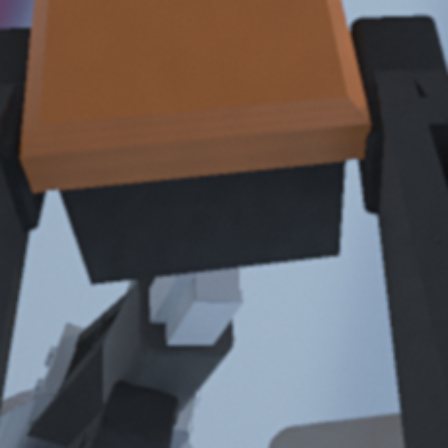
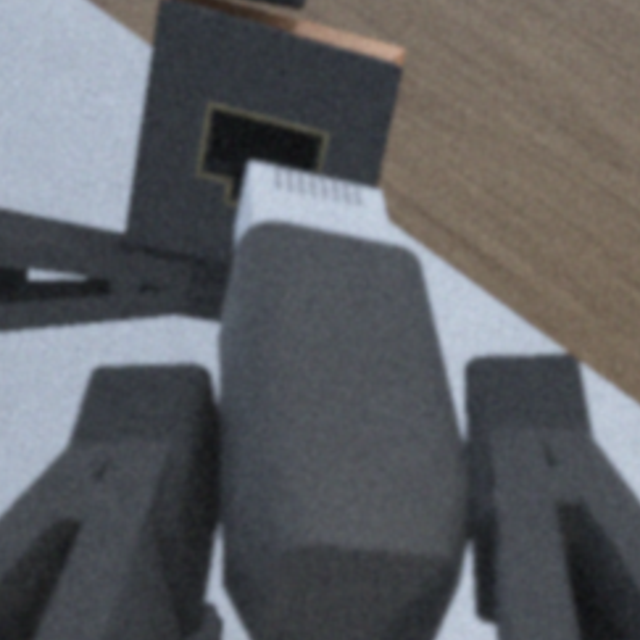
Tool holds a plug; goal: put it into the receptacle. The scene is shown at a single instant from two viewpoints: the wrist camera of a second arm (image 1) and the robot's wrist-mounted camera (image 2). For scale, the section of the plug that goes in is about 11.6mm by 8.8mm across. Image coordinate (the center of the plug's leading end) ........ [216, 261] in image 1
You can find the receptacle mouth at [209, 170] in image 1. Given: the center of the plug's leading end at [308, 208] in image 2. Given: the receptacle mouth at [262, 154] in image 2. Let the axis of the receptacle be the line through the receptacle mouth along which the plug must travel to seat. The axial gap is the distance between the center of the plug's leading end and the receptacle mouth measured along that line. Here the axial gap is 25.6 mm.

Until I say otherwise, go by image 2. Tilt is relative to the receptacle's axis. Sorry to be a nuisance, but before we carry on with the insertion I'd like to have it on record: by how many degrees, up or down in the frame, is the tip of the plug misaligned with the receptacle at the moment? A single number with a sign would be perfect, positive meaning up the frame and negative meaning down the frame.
+21°
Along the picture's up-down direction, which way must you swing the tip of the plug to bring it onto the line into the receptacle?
Downward
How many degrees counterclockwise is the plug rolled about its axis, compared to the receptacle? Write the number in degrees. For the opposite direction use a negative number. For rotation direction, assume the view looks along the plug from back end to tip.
-1
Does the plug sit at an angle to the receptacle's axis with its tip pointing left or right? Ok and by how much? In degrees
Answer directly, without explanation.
1 degree left
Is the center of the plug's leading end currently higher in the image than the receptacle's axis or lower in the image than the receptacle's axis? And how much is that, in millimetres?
2 mm lower
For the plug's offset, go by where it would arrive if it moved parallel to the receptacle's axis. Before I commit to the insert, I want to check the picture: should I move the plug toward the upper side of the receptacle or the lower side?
Move it toward the upper side in the picture.
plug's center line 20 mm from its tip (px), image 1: [179, 320]
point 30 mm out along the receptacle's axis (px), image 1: [226, 306]
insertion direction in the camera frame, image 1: [0.04, -0.64, -0.76]
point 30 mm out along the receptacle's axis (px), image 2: [257, 195]
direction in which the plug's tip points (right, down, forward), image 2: [-0.20, -0.68, 0.70]
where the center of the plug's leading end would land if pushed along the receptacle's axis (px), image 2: [303, 171]
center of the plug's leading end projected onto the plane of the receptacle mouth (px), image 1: [200, 139]
